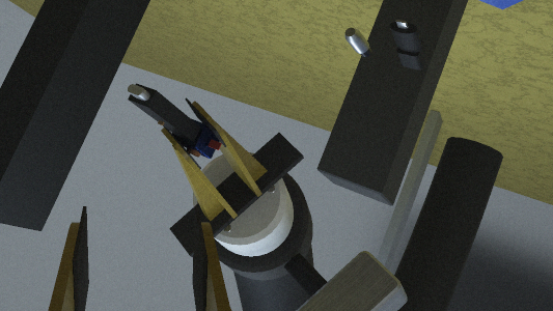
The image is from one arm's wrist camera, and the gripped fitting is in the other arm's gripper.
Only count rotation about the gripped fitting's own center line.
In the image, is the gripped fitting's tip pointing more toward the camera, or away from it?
toward

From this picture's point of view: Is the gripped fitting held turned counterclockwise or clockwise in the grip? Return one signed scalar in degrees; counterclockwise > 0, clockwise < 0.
+22
